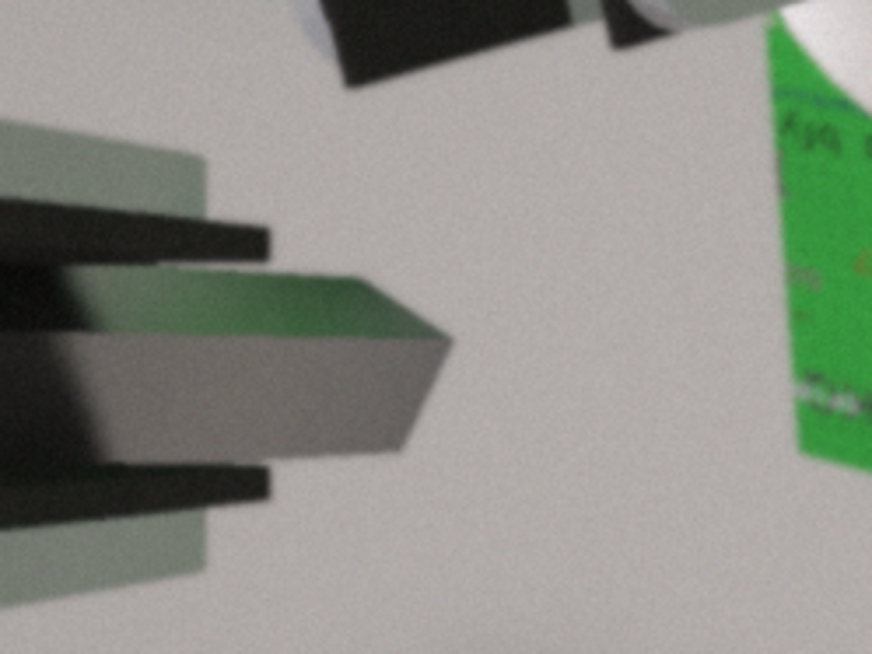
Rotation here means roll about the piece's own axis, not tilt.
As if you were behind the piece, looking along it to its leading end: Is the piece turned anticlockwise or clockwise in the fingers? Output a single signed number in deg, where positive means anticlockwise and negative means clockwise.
-29
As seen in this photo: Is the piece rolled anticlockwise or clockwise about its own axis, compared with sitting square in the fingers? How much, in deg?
29 deg clockwise
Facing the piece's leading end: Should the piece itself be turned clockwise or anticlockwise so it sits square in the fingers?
Clockwise
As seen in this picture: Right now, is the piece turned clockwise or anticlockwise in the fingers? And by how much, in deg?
29 deg clockwise
